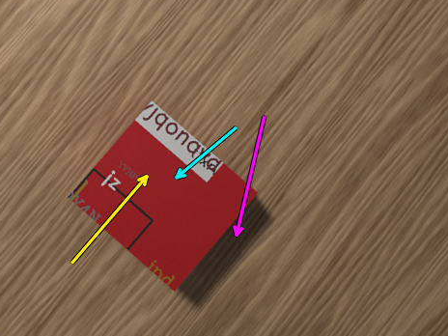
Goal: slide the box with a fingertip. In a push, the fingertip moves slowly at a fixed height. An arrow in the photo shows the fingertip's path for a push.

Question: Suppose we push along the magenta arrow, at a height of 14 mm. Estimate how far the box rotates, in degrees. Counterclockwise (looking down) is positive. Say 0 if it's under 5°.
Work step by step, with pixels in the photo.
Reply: The push goes from (264, 116) to (236, 235).
In the photo, it goes mostly down.
The center of mass is at (164, 190).
The push's line passes right of the center of mass.
Pushing down, right of the center of mass, turns it clockwise.
Answer: -34
